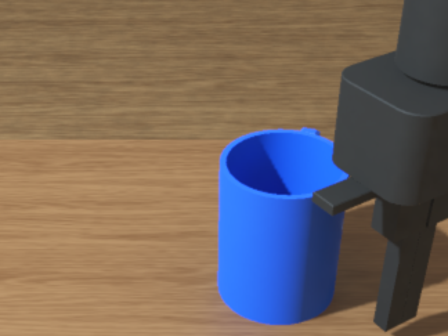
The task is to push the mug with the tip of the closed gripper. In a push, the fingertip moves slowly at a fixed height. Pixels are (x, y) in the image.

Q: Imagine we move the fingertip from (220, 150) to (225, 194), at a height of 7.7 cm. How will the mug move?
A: It slides, and turns counterclockwise by about 35° (seen from above).
